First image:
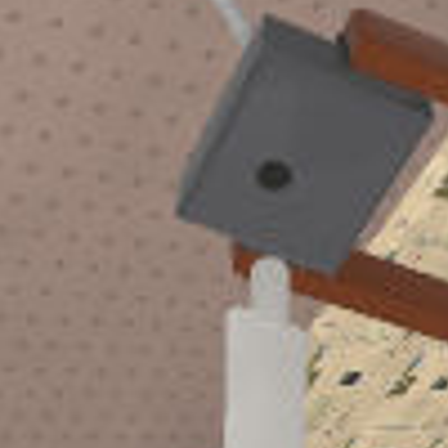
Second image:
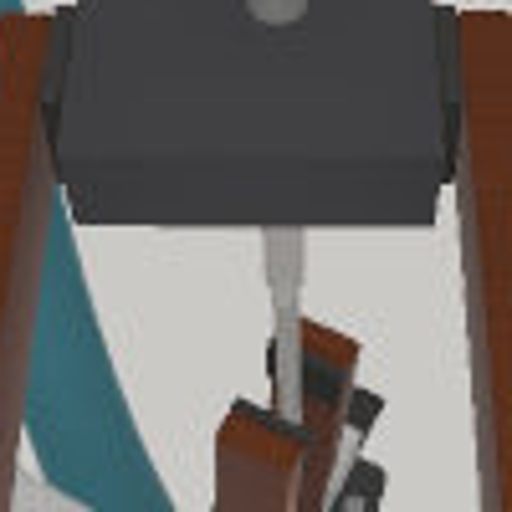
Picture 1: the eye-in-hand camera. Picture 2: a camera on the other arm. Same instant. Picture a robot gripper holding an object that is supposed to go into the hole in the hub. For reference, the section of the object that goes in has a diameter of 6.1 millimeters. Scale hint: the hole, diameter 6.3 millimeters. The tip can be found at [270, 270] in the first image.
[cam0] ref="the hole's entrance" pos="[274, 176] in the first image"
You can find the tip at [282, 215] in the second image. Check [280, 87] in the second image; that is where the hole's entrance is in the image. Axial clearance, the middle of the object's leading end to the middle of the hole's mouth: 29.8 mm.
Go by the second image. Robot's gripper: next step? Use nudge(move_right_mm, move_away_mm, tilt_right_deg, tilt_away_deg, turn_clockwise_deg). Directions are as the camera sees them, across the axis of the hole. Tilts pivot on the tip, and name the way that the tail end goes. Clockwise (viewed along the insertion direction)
nudge(0.1, 0.0, 0, 0, 0)
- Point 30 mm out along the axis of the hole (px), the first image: [269, 271]
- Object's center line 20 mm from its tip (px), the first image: [267, 348]
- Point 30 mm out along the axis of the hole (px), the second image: [283, 215]
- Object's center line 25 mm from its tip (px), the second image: [285, 300]
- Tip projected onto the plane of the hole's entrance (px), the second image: [279, 87]
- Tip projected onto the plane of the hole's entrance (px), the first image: [274, 176]
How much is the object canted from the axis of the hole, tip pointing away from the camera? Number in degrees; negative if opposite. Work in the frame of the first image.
0
